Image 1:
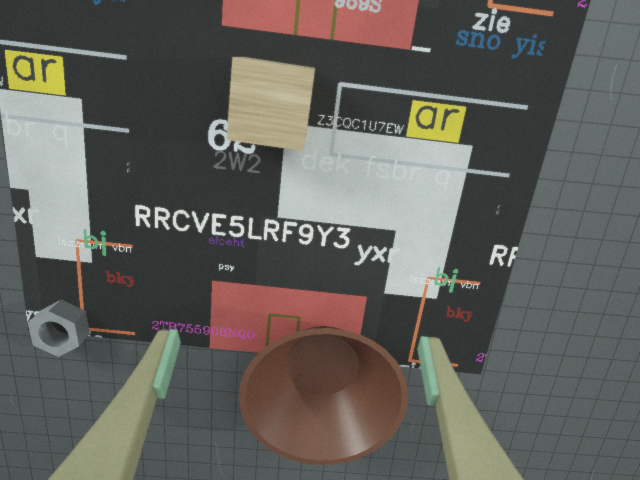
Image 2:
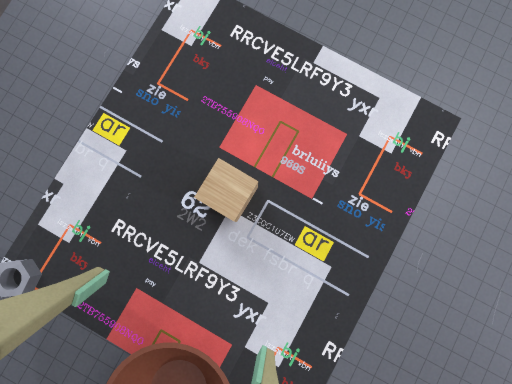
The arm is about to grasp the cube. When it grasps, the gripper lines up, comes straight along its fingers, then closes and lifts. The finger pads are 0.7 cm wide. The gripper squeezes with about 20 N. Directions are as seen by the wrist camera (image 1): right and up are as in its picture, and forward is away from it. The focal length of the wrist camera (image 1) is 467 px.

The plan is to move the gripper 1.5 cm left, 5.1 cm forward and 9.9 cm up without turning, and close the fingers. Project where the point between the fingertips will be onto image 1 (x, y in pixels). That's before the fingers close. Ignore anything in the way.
[270, 80]

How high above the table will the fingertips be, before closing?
2.6 cm

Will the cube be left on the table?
No

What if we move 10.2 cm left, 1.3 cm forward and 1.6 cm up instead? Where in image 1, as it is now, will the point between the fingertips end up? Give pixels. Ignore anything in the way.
[7, 283]

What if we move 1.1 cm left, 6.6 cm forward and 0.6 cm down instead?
[281, 322]

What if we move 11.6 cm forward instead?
[308, 295]

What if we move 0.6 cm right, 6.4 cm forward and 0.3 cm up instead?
[318, 302]

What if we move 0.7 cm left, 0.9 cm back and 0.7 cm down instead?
[275, 367]

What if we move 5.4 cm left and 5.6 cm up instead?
[130, 161]

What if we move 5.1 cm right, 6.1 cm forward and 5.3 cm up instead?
[419, 191]

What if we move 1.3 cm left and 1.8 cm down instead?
[257, 395]
